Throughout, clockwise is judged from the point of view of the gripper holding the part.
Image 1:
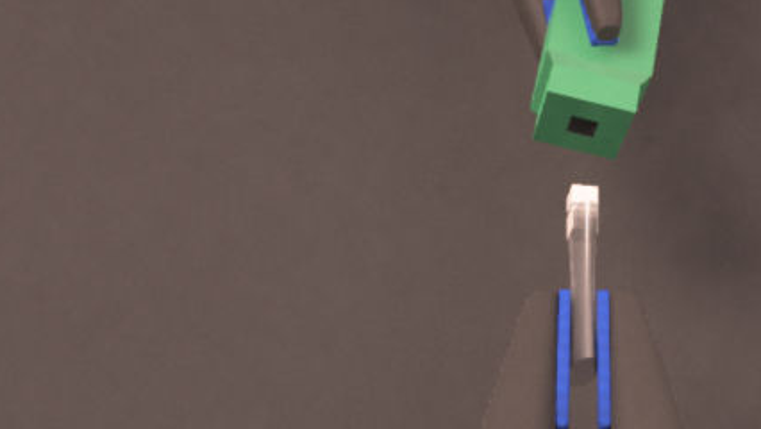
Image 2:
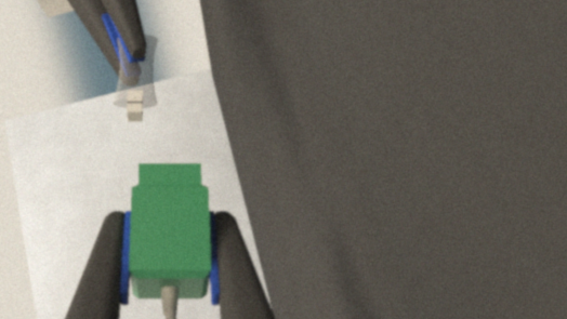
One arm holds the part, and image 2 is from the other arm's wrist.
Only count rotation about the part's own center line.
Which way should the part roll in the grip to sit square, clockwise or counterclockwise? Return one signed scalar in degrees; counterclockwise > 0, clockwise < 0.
11
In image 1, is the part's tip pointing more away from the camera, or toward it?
Away
